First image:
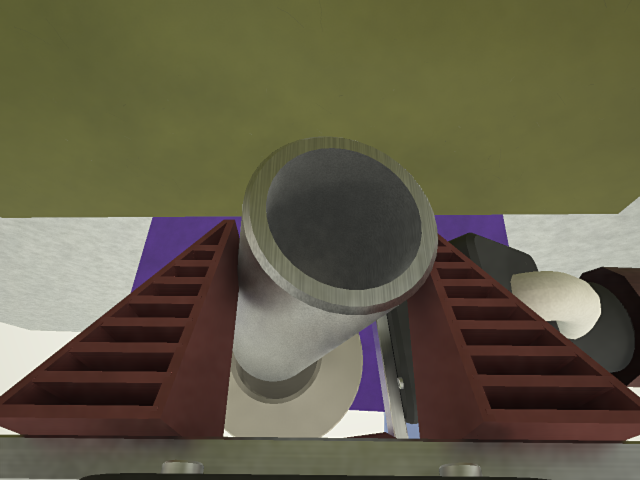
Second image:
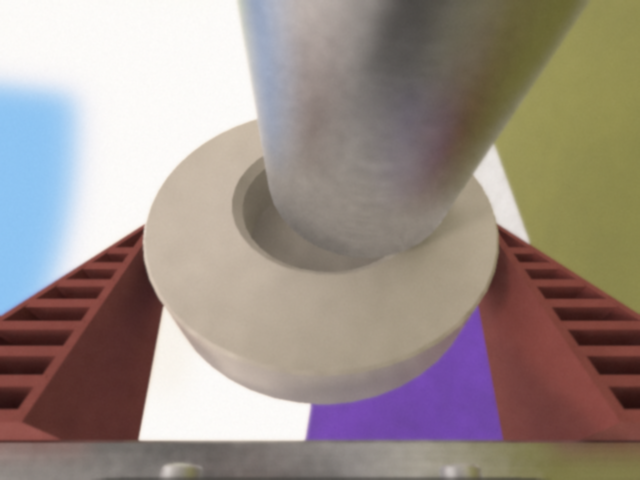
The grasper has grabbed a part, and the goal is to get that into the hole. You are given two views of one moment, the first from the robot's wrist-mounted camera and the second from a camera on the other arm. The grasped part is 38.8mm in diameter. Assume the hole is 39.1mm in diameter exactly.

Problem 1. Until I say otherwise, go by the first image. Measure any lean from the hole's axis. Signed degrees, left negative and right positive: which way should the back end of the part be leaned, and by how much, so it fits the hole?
-13.3°
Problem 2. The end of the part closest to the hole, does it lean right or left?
It leans left.
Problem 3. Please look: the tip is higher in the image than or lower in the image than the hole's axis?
higher
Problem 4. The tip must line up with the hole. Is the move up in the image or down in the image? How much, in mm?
6.8 mm down
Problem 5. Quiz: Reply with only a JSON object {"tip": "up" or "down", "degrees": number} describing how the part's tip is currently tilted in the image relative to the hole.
{"tip": "down", "degrees": 3.0}
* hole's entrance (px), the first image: (276, 353)
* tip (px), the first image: (274, 336)
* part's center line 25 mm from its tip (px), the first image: (282, 323)
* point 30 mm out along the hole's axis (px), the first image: (267, 344)
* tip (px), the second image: (360, 173)
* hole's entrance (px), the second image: (327, 195)
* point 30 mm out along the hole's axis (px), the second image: (329, 63)
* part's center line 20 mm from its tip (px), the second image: (375, 100)
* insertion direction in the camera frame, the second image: [0.00, 0.64, 0.77]
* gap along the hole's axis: 6.9 mm
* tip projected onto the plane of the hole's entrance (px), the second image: (357, 196)
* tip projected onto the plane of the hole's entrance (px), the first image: (276, 338)
